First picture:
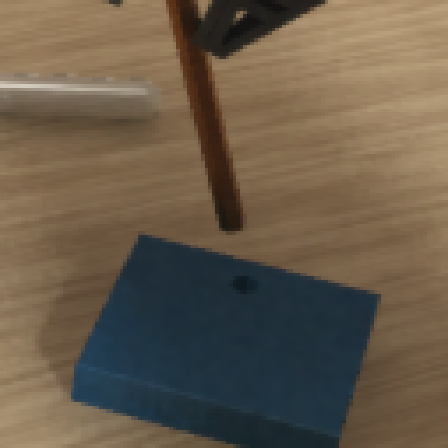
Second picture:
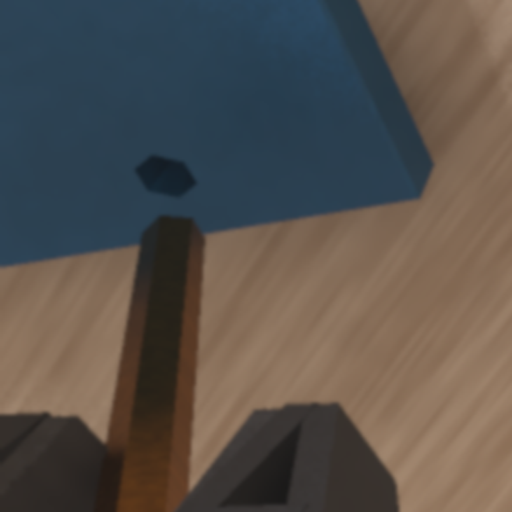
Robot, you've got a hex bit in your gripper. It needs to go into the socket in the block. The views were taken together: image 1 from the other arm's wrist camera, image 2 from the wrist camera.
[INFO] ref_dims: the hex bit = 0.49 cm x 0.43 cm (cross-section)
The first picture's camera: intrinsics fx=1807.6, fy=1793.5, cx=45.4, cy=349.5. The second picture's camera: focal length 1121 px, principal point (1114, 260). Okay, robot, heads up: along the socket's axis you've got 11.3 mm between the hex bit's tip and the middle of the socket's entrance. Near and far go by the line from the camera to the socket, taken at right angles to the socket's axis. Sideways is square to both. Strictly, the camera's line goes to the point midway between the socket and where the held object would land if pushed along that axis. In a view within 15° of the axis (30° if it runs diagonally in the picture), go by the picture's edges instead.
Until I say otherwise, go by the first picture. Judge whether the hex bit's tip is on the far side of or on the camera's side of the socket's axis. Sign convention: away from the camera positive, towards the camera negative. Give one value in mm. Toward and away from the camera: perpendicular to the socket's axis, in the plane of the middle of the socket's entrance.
1
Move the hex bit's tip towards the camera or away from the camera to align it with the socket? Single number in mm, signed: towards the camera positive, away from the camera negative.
1
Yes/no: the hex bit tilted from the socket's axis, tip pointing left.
no
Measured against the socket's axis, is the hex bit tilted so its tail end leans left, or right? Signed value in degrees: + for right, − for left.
-19
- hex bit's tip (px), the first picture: (233, 226)
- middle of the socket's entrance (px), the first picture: (245, 284)
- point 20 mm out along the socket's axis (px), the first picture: (262, 195)
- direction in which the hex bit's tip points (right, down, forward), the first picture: [0.25, 0.75, 0.61]
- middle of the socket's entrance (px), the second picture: (165, 176)
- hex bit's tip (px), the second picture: (174, 234)
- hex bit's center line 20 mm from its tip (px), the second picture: (163, 324)
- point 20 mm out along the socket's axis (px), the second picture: (81, 285)
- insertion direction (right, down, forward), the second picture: [-0.27, -0.56, 0.78]
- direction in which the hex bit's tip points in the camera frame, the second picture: [-0.56, -0.41, 0.72]
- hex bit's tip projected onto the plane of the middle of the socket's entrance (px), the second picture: (214, 177)
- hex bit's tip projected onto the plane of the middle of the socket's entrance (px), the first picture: (223, 276)
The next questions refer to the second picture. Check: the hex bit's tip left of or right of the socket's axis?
right
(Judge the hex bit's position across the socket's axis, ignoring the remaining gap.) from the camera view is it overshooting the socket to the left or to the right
to the right
